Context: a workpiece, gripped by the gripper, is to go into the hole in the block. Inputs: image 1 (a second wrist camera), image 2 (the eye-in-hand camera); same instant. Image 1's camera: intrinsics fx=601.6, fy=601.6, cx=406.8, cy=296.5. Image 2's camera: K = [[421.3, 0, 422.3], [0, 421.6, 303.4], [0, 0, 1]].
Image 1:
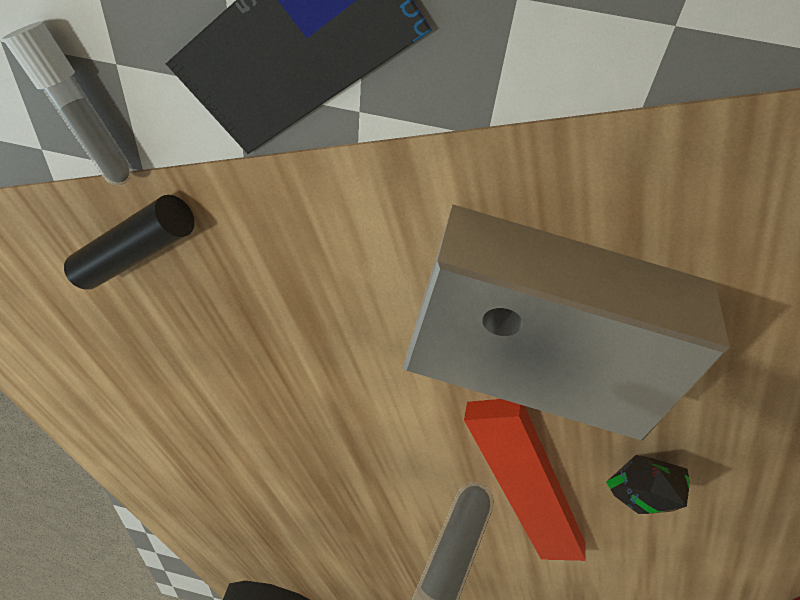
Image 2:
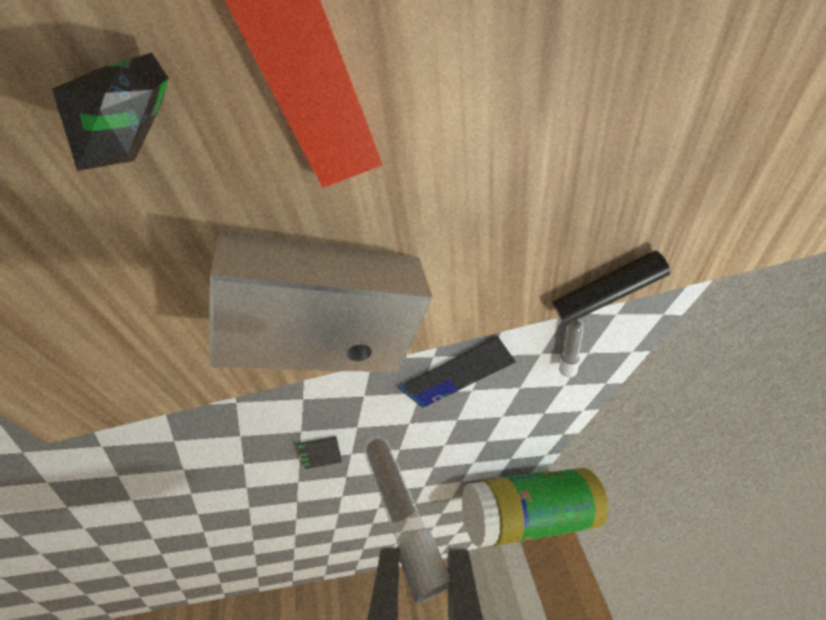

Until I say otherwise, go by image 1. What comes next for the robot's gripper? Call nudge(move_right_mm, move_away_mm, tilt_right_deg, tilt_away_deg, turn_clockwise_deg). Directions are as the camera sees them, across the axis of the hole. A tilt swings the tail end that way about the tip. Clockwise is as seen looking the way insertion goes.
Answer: nudge(-0.2, -8.6, 13, 0, 0)
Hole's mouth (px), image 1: [502, 322]
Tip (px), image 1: [481, 486]
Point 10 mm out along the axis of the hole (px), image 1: [498, 350]
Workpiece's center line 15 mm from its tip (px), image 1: [456, 547]
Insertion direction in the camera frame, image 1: [0.21, -0.68, 0.70]
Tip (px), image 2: [372, 438]
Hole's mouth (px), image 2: [359, 353]
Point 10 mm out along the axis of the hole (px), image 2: [361, 373]
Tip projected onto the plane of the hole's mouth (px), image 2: [358, 339]
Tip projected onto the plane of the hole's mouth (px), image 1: [500, 344]
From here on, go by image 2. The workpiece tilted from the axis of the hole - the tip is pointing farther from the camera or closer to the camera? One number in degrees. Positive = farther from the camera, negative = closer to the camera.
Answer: -1
